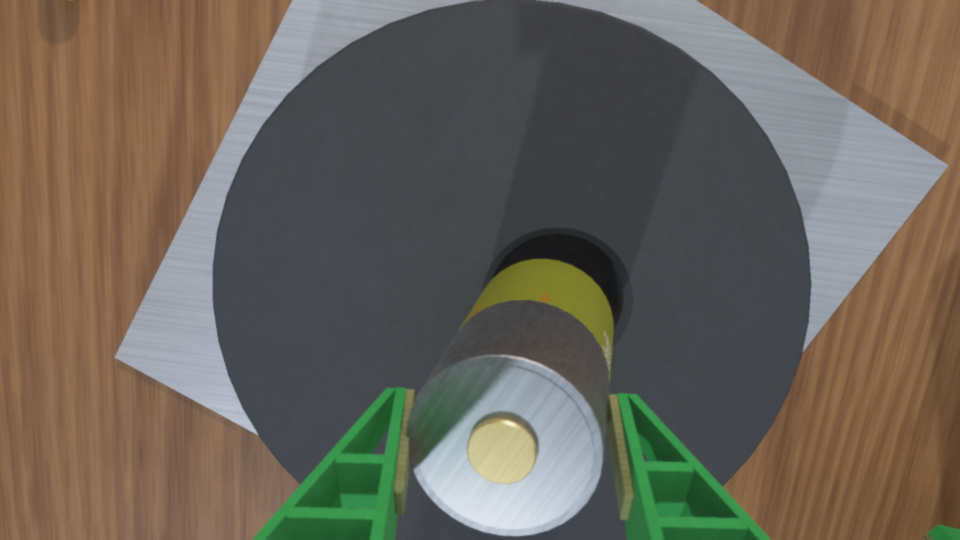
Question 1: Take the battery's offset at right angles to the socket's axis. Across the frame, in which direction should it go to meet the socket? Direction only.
right
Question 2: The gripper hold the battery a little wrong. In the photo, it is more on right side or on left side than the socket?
Left side
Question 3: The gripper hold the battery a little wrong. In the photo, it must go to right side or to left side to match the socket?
Right side
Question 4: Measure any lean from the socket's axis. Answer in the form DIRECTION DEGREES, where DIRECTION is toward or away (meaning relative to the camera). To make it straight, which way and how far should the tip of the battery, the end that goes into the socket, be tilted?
toward 1.5
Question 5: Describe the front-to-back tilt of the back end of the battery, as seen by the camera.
Leaning toward the camera
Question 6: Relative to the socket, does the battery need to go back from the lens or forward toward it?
Forward toward the lens, 2.8 mm.
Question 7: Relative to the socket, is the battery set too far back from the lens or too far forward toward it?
Too far back from the lens, 2.8 mm.
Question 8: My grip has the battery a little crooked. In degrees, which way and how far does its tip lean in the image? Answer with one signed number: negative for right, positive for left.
-8.5°
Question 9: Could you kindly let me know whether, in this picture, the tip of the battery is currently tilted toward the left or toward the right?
The tip is tilted toward the right.
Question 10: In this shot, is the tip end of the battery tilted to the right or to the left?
It's tilted to the right.
